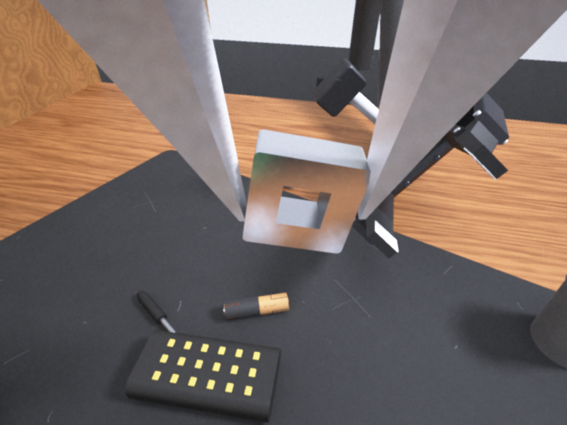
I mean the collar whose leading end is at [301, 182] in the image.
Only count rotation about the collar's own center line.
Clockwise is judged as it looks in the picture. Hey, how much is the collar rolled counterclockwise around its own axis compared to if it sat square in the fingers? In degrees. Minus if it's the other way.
-12
